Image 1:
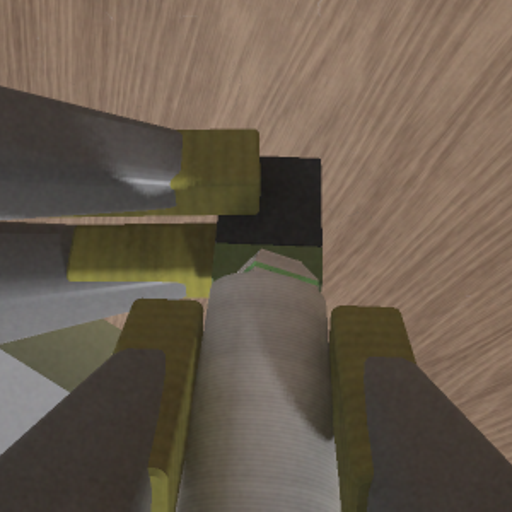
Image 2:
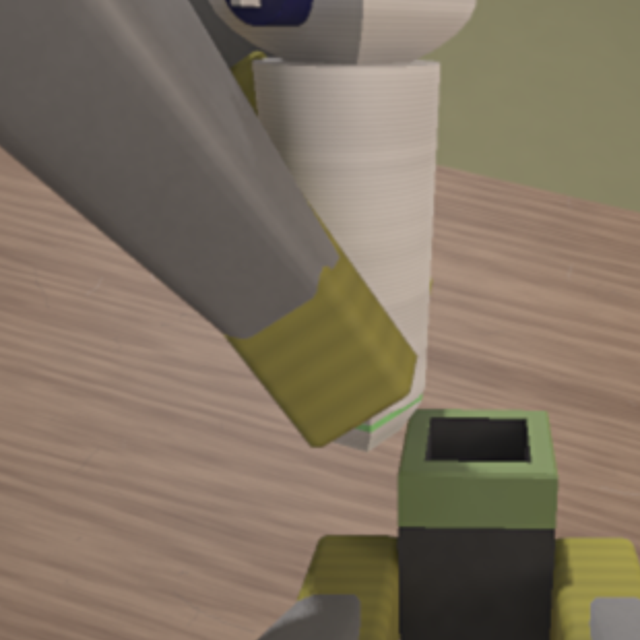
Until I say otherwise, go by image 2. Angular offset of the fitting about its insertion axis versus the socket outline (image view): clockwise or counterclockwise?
clockwise

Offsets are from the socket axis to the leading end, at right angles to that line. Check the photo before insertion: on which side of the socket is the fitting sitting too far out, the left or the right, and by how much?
The left, 13.0 mm

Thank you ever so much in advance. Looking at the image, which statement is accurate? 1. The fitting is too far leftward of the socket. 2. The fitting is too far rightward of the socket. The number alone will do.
1

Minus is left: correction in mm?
13.0 mm

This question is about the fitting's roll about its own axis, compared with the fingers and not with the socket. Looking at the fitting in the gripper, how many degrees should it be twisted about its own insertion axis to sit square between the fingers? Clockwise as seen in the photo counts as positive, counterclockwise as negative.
-28°

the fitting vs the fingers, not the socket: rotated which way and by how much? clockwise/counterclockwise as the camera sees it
clockwise, 28°

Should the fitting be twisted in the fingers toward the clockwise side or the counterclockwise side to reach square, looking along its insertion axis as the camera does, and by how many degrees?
the counterclockwise side, 28 degrees

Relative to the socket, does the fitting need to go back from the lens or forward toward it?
Forward toward the lens, 1.2 mm.

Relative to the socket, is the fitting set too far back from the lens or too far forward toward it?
Too far back from the lens, 1.2 mm.
